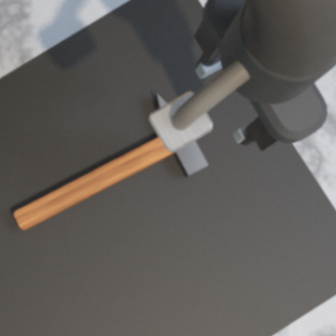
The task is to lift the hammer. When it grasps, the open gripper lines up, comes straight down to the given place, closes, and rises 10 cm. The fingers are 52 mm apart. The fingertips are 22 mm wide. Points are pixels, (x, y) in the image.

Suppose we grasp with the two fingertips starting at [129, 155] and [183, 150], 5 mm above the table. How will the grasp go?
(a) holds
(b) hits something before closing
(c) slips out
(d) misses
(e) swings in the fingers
b
